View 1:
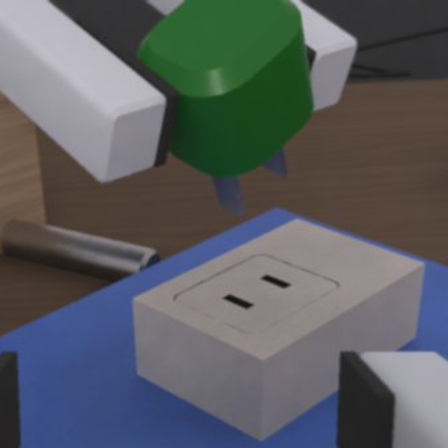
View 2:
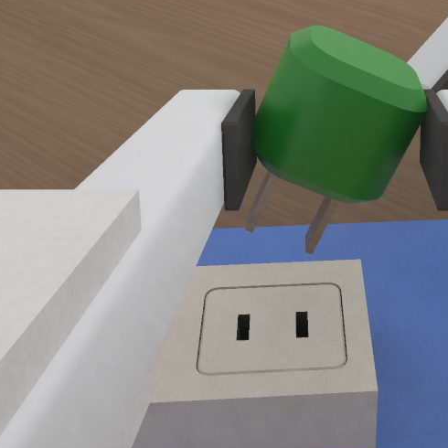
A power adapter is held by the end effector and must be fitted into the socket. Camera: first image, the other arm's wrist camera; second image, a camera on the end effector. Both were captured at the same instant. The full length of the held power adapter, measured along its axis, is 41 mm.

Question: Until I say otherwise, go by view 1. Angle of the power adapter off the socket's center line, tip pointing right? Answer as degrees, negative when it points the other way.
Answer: 10

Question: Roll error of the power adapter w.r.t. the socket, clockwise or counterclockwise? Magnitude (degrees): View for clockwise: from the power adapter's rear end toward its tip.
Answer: 4° clockwise

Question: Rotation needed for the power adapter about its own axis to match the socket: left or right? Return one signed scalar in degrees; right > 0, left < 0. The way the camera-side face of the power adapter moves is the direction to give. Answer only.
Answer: 4

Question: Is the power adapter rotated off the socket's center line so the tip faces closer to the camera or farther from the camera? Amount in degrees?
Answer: 24° farther

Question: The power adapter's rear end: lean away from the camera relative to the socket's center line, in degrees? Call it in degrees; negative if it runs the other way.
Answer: -24

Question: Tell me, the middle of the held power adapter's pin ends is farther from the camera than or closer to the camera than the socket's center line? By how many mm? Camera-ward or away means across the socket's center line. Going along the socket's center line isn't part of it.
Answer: 2 mm closer

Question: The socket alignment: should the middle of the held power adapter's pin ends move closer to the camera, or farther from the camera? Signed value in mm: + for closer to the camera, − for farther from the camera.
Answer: -2
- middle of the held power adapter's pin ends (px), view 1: [254, 189]
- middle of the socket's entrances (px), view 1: [257, 291]
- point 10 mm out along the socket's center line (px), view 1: [258, 250]
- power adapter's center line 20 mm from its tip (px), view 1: [236, 116]
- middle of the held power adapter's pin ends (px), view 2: [278, 235]
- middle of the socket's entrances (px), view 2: [272, 325]
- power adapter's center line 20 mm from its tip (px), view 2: [319, 152]
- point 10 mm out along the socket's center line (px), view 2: [270, 292]
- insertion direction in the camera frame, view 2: [0.00, 0.85, 0.53]
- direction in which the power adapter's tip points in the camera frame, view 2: [-0.41, 0.84, 0.35]
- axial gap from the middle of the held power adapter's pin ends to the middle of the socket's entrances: 25 mm
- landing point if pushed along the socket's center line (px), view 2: [283, 323]
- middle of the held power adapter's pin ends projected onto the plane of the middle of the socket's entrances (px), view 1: [252, 296]
